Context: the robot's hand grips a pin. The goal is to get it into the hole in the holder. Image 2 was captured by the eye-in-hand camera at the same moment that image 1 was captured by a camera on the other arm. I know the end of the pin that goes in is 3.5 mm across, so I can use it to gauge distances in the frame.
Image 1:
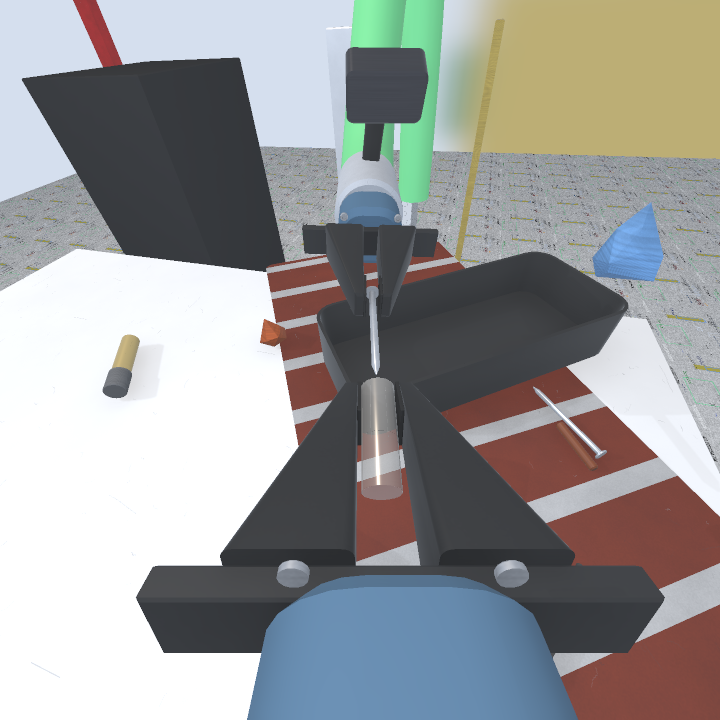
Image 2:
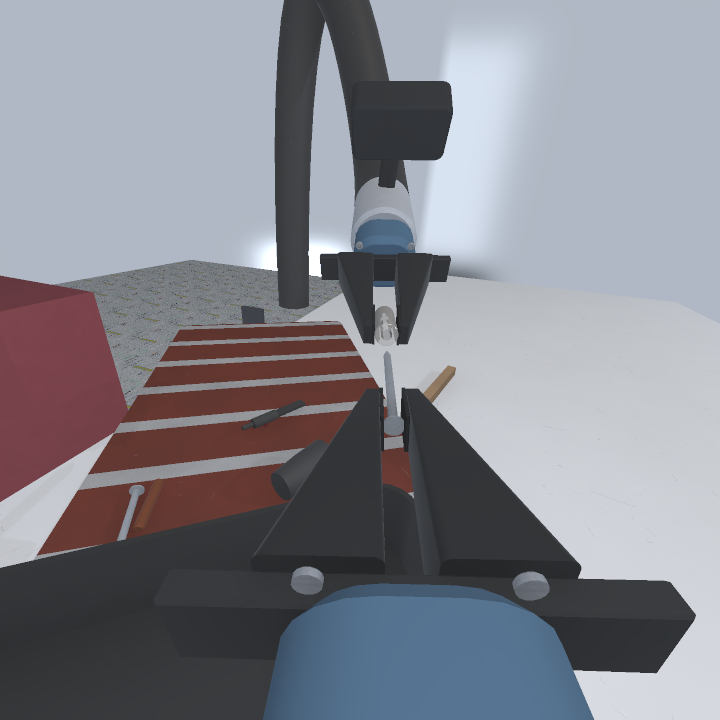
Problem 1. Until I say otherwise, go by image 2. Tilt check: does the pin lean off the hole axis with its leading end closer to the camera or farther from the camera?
closer

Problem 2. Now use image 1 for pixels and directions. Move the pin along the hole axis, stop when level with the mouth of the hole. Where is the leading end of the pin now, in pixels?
[377, 395]

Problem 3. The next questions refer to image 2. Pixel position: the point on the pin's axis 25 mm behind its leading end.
[389, 375]

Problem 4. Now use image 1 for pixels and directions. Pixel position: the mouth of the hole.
[377, 387]

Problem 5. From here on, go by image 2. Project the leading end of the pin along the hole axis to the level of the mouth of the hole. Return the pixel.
[385, 344]

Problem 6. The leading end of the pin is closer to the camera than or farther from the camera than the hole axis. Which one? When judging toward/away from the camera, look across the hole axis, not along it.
farther

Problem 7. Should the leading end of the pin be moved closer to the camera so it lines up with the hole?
yes

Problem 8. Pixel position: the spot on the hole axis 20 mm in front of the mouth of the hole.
[388, 348]

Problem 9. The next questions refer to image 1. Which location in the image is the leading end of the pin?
[376, 374]

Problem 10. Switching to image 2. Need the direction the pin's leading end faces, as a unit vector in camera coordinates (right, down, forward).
[0.03, -0.44, 0.90]

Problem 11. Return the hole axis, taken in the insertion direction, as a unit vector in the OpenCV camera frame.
[0.04, -0.38, 0.92]

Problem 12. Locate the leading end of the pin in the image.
[386, 351]

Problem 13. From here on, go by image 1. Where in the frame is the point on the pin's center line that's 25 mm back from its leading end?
[374, 334]

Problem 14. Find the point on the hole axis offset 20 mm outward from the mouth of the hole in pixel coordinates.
[375, 348]

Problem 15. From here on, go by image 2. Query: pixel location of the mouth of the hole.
[386, 335]

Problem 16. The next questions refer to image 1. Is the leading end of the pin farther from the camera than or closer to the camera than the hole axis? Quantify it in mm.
5 mm farther
